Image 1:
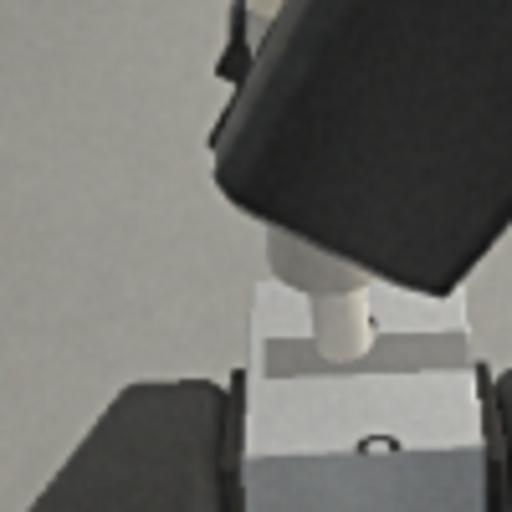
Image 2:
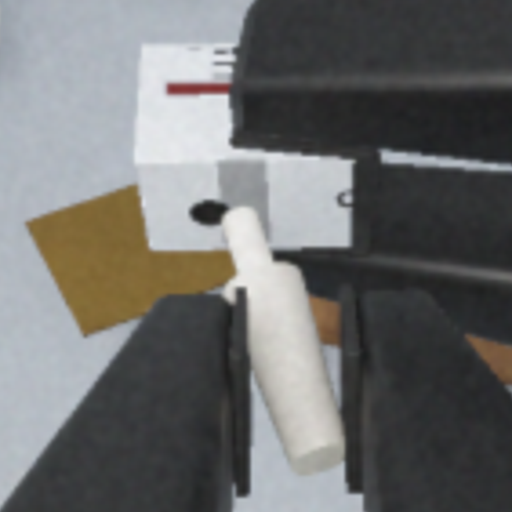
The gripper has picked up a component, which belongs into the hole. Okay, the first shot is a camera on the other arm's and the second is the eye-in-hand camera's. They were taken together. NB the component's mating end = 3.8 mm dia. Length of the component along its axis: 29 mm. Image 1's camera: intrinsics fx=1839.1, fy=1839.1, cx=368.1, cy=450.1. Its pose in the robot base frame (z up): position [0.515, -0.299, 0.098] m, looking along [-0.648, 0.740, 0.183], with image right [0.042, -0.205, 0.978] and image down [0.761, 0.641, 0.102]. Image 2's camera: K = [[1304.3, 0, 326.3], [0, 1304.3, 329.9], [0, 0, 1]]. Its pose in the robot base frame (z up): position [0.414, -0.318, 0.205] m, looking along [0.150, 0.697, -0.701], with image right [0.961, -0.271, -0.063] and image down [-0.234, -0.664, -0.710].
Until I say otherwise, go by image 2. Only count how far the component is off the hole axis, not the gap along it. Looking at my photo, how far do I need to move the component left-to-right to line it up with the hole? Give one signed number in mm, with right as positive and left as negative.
-3.0 mm
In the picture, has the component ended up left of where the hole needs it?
No
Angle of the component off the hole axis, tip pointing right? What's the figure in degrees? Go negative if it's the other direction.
-16
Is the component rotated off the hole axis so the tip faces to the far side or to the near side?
Near side
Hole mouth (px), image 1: (343, 326)
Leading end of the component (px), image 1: (343, 342)
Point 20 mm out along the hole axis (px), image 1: (331, 53)
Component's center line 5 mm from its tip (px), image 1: (336, 290)
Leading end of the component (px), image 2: (239, 218)
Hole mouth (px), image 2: (210, 213)
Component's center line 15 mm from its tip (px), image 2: (279, 337)
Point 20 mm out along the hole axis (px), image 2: (206, 377)
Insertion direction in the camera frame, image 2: [-0.03, -0.84, 0.54]
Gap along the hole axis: 0.6 mm
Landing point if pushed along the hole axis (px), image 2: (239, 213)
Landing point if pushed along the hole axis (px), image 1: (343, 350)
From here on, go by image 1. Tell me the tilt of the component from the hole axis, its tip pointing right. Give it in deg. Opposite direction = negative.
+3
